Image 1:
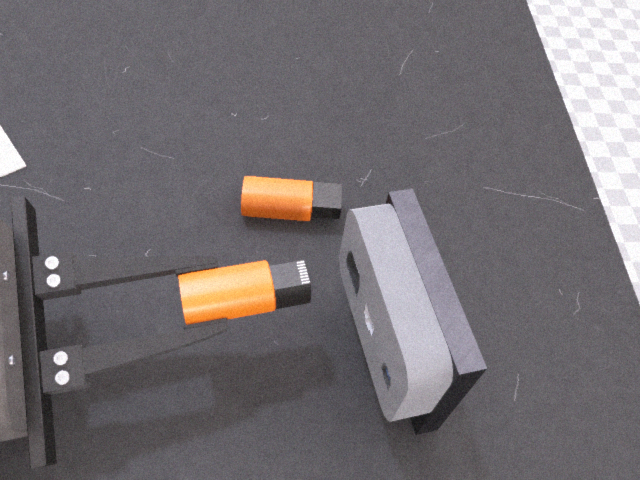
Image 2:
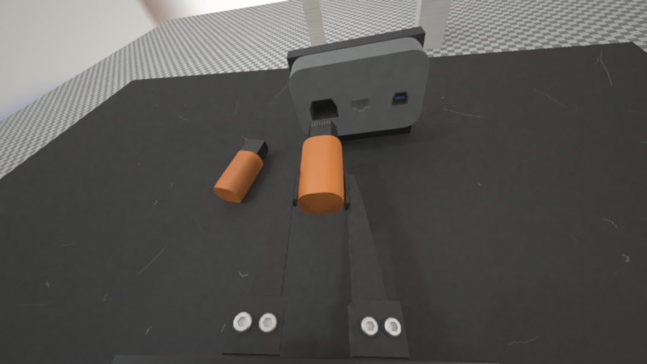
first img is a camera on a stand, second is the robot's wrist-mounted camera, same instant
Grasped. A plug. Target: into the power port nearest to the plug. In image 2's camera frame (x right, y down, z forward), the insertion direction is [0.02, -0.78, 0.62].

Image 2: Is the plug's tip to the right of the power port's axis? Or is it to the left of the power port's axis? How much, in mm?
0.0 mm
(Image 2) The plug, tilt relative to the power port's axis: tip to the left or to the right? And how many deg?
0°
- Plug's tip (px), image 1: [307, 279]
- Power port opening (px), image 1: [353, 271]
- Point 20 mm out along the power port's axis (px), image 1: [312, 278]
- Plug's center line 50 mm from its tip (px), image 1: [199, 297]
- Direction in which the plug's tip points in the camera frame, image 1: [0.97, -0.16, 0.20]
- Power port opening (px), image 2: [323, 109]
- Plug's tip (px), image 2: [322, 129]
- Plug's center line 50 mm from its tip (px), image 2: [321, 191]
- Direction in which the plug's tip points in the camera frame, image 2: [0.02, -0.78, 0.62]
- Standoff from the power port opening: 22.7 mm
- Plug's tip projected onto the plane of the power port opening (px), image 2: [323, 109]
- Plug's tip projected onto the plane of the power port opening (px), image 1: [353, 271]
